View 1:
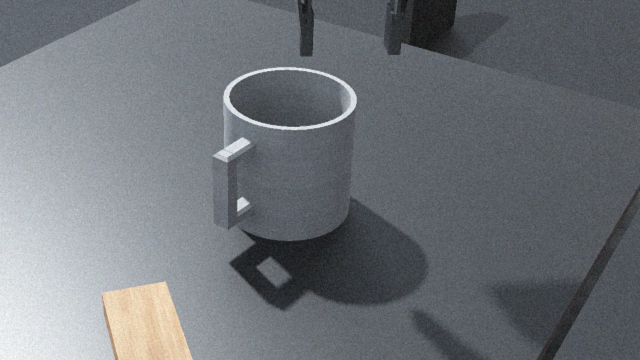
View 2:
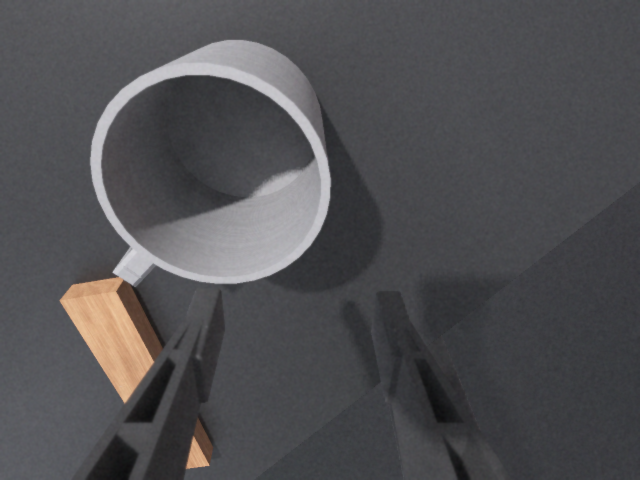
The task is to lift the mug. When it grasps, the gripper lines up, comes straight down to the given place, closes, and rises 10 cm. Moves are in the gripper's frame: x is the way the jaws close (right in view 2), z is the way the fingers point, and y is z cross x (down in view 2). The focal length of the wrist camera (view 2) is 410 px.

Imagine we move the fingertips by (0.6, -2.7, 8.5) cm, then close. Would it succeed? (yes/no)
yes

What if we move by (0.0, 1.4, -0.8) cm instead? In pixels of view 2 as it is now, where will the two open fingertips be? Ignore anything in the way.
(222, 363) and (372, 364)

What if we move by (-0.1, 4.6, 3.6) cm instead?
(244, 338) and (349, 339)

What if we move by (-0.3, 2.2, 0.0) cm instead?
(219, 361) and (356, 362)

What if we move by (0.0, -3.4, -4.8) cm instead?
(156, 344) and (436, 346)
